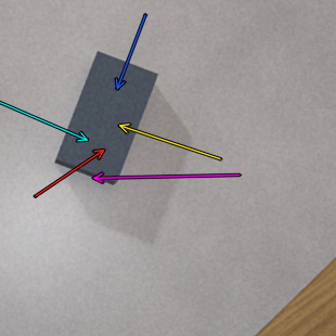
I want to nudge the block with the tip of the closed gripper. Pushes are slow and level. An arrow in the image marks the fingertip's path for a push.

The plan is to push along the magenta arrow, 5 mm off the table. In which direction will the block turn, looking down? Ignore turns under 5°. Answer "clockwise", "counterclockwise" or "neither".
clockwise
